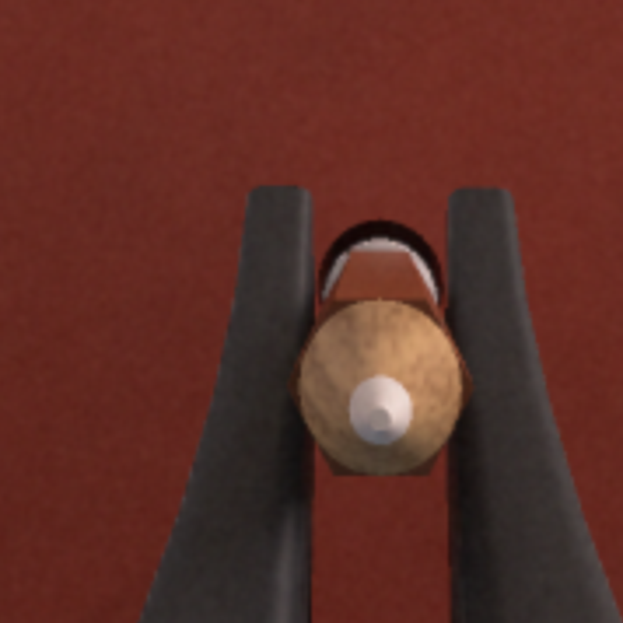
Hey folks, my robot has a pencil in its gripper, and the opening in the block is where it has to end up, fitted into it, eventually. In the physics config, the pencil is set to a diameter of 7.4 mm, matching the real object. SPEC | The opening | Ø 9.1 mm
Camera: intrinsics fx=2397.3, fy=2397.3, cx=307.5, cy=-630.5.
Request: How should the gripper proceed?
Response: It's lined up and straight, so push it straight in.
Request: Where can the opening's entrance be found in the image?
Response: (380, 286)
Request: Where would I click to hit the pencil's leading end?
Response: (380, 297)
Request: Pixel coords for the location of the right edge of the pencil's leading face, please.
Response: (419, 297)
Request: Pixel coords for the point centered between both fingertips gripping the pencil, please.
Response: (380, 291)
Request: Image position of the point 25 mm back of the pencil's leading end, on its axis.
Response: (380, 318)
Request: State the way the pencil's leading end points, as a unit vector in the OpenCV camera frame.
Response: [0.03, 0.32, 0.95]
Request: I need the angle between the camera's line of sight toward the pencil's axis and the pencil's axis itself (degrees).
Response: 2.6
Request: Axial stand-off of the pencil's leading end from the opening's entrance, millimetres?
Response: Hard to tell when looking along the axis: roughly 0 to 13 mm. A look from the side would settle it.
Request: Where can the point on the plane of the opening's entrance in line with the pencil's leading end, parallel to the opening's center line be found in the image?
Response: (380, 292)
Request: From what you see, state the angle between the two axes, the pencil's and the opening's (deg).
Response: 0.2
